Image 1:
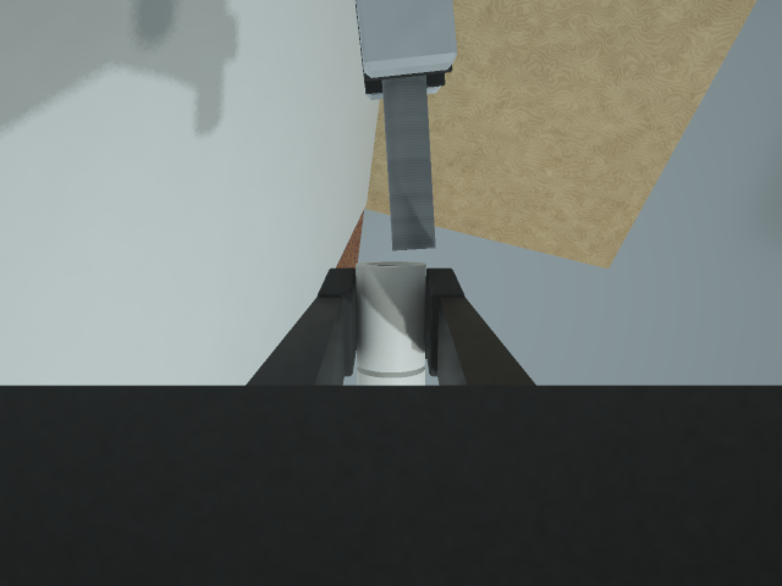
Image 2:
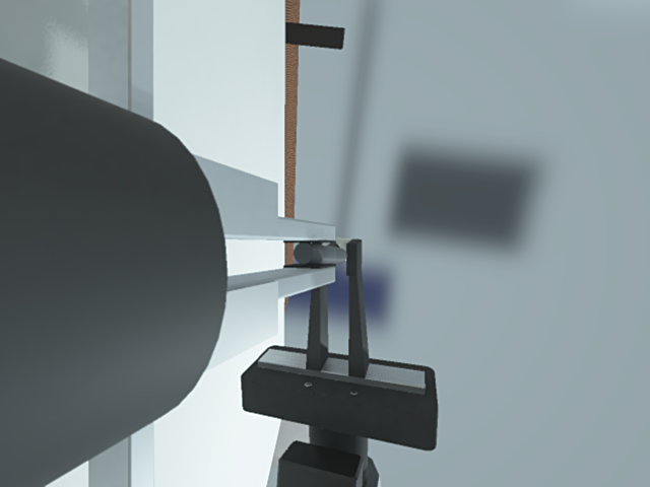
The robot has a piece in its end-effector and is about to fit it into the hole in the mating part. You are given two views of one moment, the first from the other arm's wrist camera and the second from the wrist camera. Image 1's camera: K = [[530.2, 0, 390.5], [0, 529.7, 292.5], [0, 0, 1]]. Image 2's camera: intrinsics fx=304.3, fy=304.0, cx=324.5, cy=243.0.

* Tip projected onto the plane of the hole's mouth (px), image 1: (414, 265)
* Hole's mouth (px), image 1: (391, 263)
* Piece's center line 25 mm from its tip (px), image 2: (327, 254)
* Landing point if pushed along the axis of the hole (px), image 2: (340, 255)
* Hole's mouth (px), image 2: (332, 250)
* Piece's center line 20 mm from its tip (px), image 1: (409, 167)
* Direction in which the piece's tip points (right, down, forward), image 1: [0.06, 1.00, 0.08]
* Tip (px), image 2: (339, 255)

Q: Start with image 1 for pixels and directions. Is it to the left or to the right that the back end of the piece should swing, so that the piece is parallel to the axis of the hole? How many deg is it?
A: 4° right

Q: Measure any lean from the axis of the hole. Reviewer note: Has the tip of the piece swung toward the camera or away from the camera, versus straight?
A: The tip has swung 3° toward the camera.

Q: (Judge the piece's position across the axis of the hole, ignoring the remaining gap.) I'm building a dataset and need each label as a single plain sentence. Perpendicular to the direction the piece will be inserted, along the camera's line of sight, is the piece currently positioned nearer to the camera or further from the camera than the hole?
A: It is positioned nearer to the camera.
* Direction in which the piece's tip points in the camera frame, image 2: [0.34, 0.06, 0.94]
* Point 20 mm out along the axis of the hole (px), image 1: (391, 183)
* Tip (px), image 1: (414, 249)

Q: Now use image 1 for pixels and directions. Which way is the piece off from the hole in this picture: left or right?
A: right
